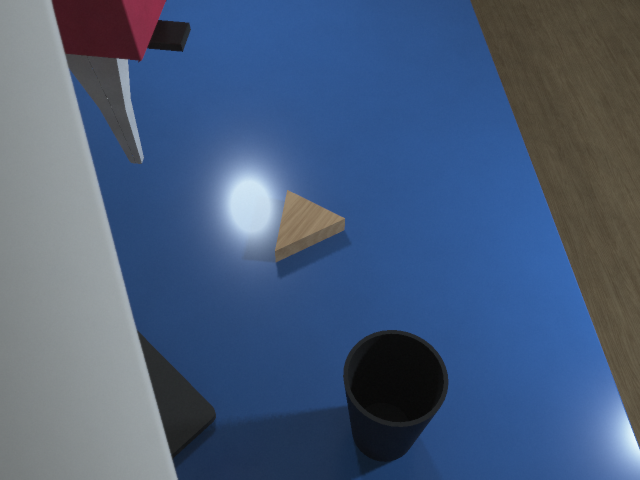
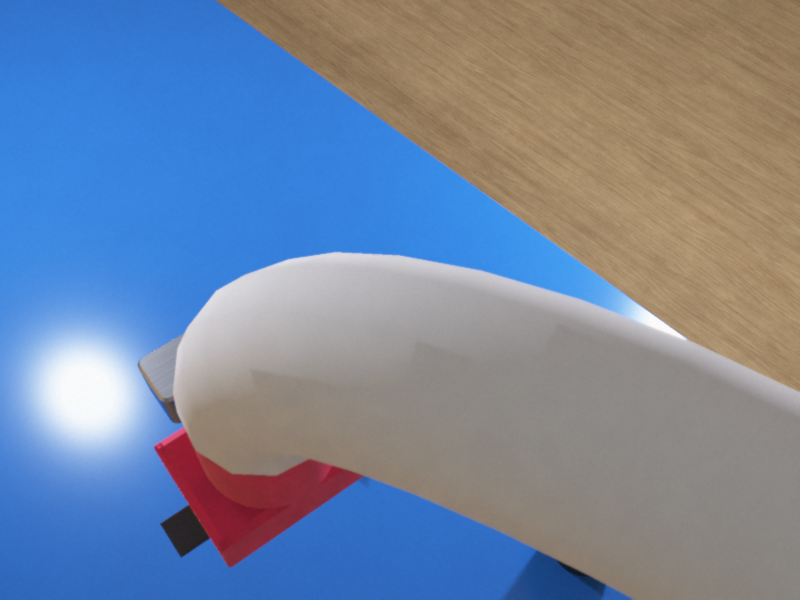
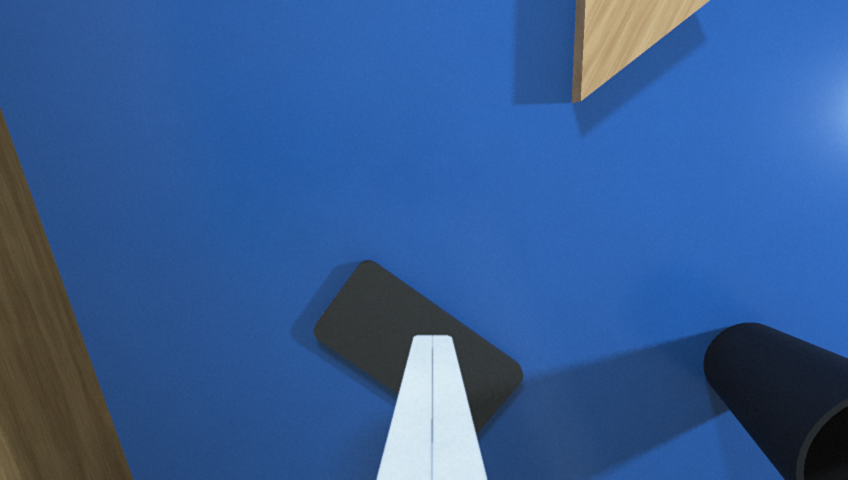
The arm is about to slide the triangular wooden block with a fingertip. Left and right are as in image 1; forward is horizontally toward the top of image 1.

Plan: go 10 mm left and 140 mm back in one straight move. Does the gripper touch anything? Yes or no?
No
